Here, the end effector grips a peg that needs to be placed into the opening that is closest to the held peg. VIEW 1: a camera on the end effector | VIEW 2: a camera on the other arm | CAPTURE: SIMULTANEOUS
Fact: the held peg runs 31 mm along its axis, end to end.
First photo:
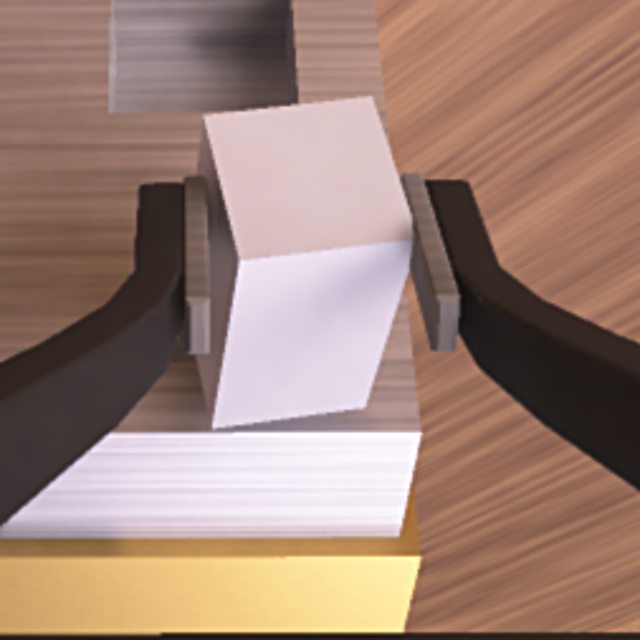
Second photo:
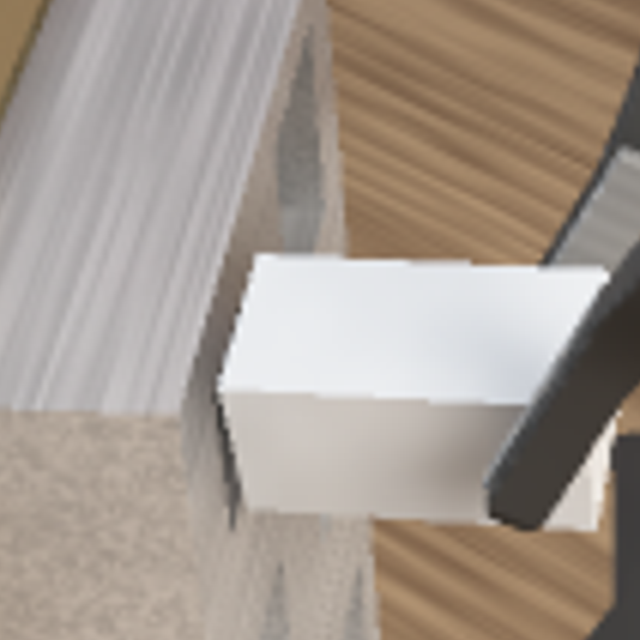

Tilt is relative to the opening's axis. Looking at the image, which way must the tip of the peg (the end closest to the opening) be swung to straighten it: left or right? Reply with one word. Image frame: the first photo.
right
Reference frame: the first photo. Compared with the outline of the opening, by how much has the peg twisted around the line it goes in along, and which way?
Anticlockwise, 10°.
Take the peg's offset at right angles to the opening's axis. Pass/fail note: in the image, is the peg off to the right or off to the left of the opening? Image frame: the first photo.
Off to the right
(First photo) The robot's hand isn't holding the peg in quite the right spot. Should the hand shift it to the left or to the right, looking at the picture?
It should shift it to the left.
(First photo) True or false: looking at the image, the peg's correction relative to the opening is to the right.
False
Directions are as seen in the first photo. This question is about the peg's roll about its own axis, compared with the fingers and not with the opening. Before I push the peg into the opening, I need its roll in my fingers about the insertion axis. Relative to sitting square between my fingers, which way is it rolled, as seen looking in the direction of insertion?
Counterclockwise
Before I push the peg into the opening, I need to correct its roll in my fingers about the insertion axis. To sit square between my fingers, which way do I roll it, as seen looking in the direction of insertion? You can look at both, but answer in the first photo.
Clockwise
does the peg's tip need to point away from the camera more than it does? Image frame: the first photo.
no
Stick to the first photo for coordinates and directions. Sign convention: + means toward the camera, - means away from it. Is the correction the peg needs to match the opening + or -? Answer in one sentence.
The correction is -.
